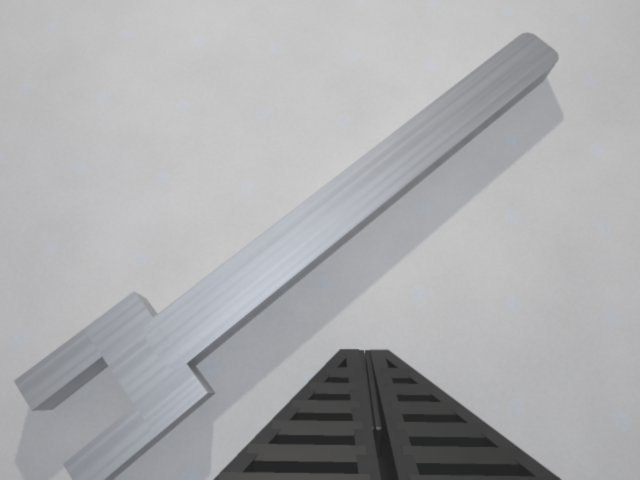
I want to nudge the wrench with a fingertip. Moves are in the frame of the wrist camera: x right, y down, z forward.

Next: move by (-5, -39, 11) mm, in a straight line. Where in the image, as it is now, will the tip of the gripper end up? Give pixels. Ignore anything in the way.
(340, 200)

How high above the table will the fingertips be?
7 mm

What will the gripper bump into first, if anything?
The wrench
